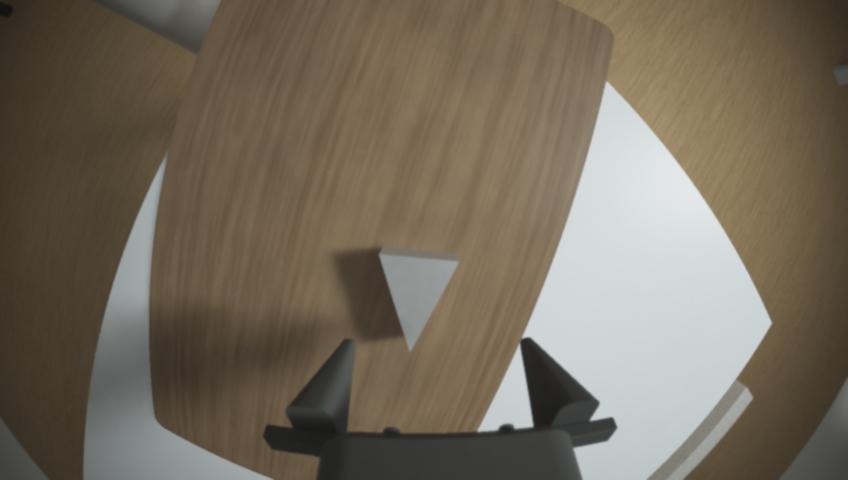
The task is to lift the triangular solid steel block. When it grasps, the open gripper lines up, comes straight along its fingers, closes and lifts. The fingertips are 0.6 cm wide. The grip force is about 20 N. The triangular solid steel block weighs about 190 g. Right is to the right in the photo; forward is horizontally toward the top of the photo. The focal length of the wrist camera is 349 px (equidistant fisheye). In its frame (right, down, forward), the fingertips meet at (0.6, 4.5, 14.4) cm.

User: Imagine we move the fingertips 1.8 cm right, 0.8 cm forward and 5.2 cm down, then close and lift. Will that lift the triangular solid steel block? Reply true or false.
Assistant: false
